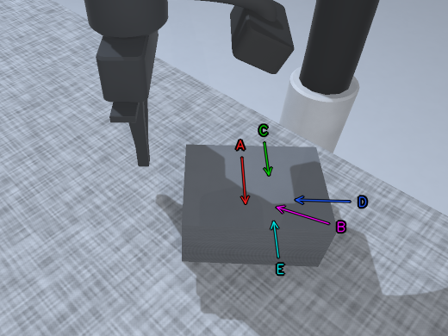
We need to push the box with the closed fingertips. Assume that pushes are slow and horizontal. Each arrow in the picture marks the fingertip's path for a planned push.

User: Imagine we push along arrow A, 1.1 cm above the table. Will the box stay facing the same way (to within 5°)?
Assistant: Yes.
